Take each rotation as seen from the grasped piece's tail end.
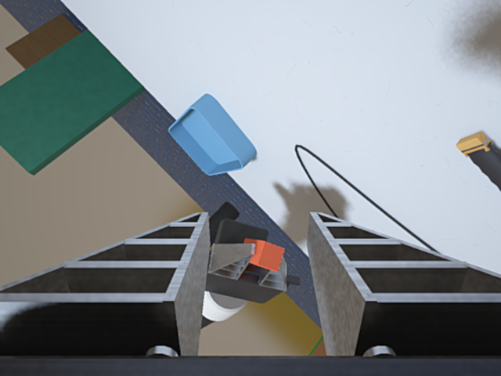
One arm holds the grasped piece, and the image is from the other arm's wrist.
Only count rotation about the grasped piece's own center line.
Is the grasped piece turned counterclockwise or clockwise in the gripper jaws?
Counterclockwise

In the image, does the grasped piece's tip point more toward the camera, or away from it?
Toward
